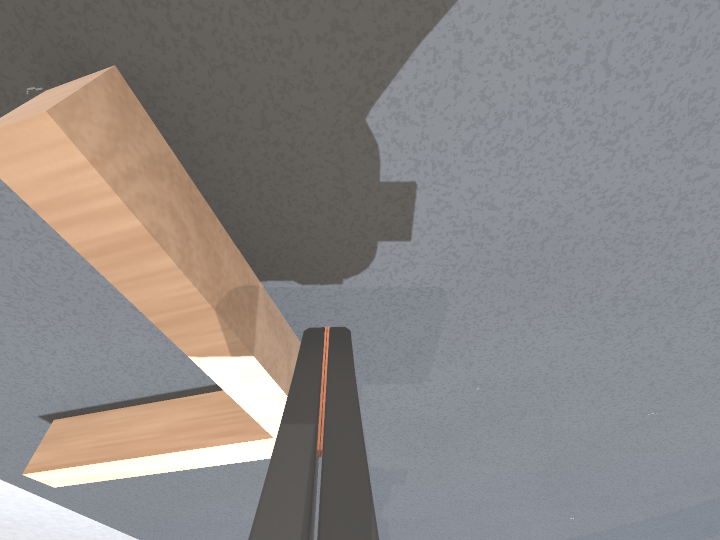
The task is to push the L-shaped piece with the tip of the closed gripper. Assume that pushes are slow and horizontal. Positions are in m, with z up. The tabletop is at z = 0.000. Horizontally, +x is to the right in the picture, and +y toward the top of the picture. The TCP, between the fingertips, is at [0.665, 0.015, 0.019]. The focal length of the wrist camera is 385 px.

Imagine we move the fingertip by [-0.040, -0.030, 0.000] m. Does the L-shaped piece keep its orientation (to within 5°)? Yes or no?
Yes

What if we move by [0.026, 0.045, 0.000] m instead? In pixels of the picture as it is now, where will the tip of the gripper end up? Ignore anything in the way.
[421, 218]

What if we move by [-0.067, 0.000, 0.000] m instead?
[122, 333]

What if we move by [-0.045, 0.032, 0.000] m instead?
[154, 259]

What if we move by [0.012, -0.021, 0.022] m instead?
[364, 423]

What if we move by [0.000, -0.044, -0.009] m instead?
[334, 378]

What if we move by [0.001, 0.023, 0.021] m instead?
[321, 341]
